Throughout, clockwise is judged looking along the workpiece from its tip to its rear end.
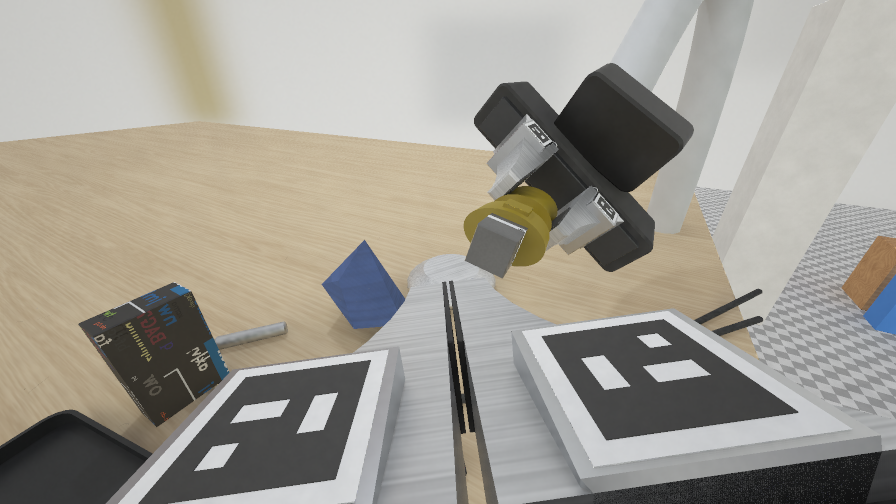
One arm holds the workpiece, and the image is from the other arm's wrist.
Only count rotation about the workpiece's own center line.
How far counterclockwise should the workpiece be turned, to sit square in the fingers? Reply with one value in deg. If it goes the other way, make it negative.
-26
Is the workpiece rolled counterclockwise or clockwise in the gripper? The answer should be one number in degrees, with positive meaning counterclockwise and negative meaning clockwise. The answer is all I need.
26
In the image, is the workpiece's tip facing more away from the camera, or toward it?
toward
